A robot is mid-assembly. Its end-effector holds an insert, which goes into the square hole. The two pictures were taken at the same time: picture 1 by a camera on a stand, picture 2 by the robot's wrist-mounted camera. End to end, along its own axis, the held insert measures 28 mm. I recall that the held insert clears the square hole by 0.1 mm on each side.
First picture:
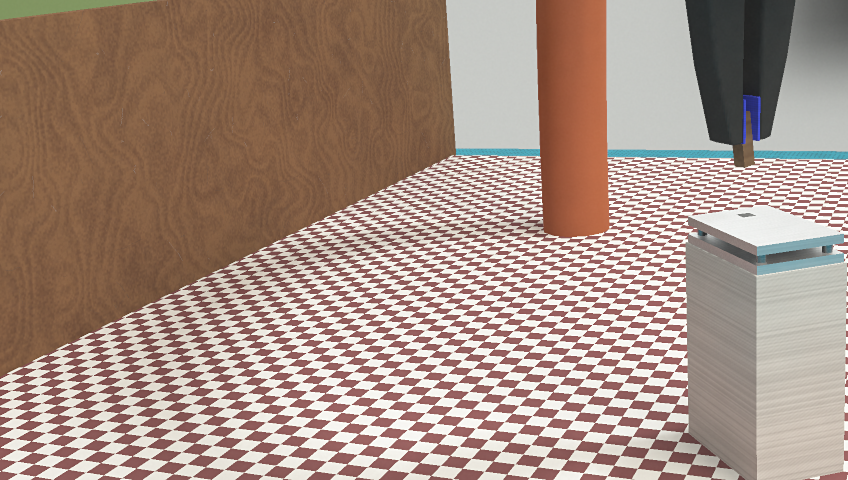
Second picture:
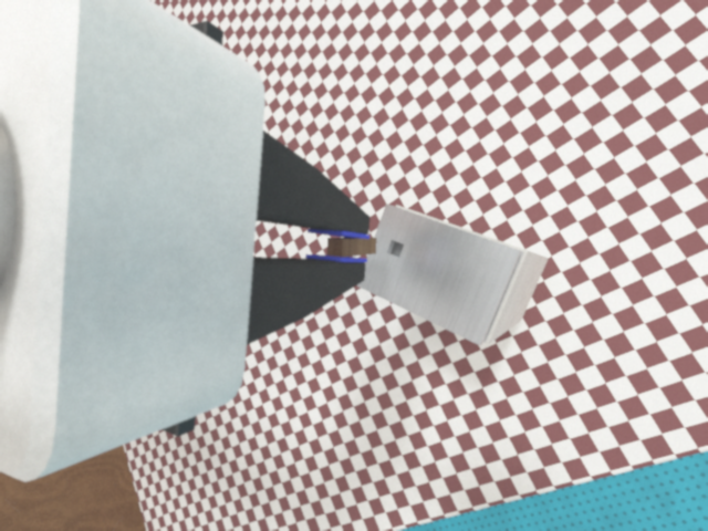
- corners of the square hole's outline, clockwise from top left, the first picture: (735, 214), (748, 212), (756, 215), (743, 217)
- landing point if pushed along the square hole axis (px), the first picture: (744, 214)
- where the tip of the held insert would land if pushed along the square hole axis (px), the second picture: (393, 248)
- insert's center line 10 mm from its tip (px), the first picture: (742, 146)
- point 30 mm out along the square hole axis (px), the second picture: (367, 245)
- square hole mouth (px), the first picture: (746, 215)
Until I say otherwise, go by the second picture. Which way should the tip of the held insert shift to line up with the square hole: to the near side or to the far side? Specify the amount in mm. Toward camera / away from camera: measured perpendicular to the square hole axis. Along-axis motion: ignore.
near side, 1 mm
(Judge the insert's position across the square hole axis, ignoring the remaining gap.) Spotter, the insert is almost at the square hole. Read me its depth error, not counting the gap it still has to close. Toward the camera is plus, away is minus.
-1 mm
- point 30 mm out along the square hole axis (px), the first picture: (745, 158)
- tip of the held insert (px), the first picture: (744, 165)
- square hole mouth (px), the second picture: (395, 248)
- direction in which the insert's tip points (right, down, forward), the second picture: [0.53, -0.08, 0.85]
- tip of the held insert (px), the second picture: (369, 245)
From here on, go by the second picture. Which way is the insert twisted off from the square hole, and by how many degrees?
Counterclockwise, 15.9°
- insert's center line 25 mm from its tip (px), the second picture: (339, 247)
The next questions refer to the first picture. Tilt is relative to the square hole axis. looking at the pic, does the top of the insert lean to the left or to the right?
left
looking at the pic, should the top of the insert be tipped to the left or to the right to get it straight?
right
